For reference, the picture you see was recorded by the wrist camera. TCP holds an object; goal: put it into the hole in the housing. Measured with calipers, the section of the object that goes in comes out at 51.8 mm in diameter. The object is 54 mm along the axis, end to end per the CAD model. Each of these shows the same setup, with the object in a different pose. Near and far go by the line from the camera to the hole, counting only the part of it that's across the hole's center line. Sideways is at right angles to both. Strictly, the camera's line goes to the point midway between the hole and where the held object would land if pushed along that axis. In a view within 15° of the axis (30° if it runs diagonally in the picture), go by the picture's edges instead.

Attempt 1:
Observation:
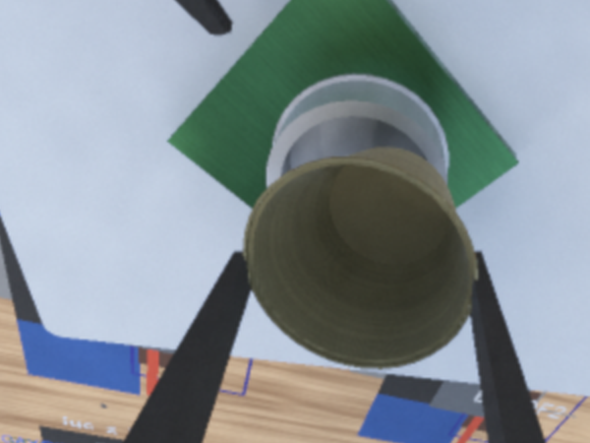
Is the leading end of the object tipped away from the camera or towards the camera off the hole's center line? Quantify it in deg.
8° away
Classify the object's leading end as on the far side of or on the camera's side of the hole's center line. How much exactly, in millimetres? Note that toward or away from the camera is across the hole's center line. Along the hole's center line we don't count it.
2.7 mm to the far side
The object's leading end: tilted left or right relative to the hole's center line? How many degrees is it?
11° right
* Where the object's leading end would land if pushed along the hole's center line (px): [389, 198]

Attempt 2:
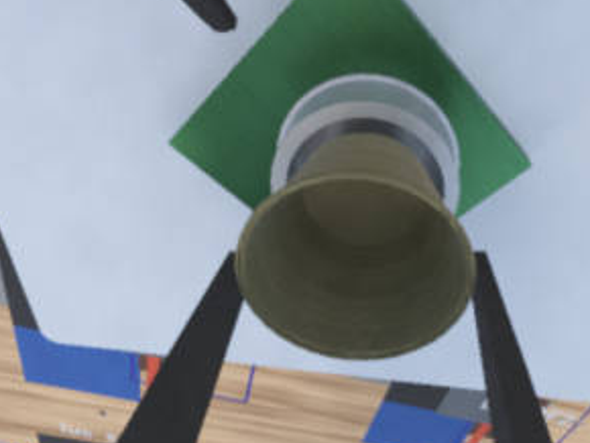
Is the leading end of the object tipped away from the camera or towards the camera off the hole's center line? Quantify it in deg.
0°
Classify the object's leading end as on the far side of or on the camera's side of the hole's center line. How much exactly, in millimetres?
0.0 mm
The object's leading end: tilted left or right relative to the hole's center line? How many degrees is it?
0°
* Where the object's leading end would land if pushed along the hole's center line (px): [365, 194]

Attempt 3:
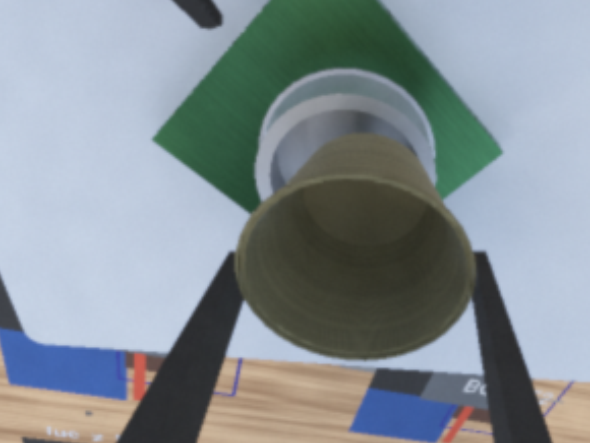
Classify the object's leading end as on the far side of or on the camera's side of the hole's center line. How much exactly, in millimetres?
1.9 mm to the camera's side
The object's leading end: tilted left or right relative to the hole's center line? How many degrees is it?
3° right
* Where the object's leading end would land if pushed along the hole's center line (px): [365, 180]

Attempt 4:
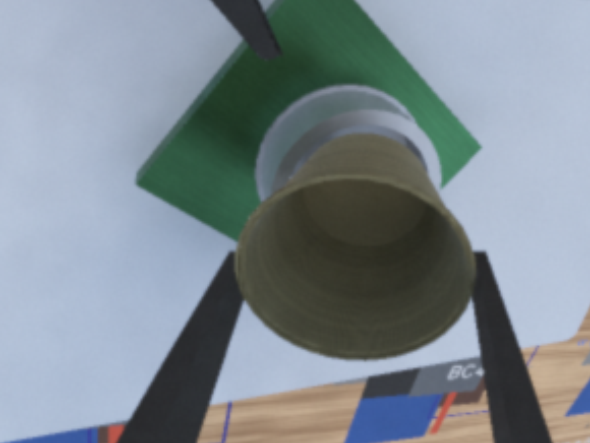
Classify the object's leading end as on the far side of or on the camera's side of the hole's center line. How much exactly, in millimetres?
6.3 mm to the camera's side
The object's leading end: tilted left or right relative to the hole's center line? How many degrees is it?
19° right
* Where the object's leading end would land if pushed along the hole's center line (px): [358, 183]

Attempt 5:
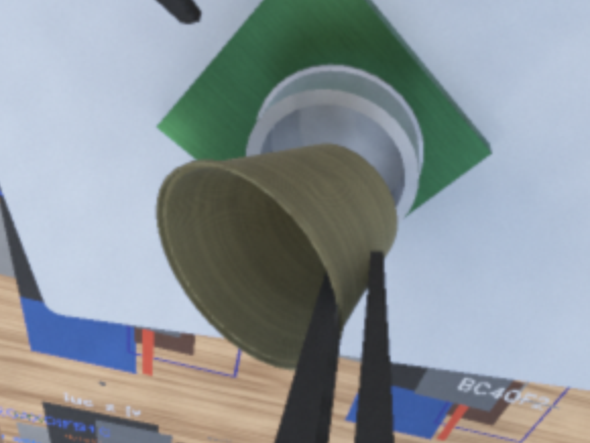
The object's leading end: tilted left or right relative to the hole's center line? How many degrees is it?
27° right
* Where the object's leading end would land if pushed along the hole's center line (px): [348, 176]

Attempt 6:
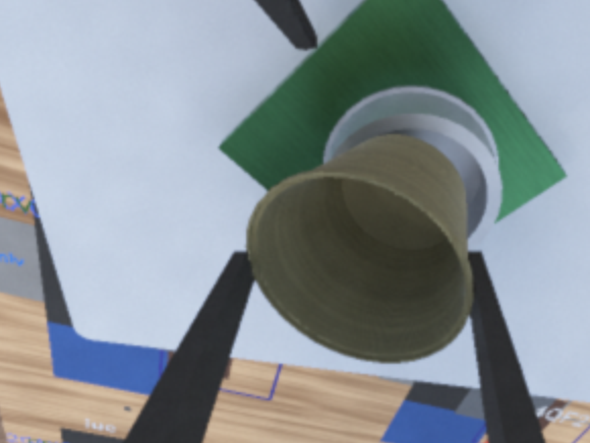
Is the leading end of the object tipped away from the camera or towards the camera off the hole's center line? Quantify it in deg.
0°
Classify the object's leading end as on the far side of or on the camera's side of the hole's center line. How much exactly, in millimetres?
6.6 mm to the camera's side
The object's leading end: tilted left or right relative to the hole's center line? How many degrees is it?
16° right
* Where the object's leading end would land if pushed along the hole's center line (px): [401, 187]

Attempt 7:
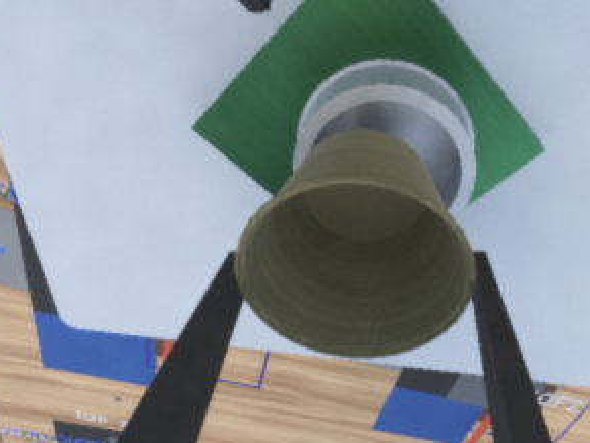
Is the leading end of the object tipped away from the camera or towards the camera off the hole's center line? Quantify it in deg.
3° towards
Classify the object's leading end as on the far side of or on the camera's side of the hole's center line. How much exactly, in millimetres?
1.4 mm to the far side
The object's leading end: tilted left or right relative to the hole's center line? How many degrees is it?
0°
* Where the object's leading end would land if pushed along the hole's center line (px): [366, 178]

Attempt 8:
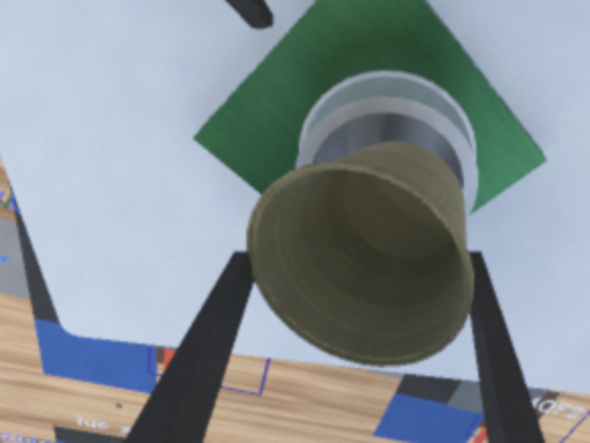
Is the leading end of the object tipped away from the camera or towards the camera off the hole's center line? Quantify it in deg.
5° away
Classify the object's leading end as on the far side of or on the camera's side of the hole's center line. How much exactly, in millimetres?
2.7 mm to the far side
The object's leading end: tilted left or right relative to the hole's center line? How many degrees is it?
16° right
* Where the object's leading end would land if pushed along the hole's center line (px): [401, 193]
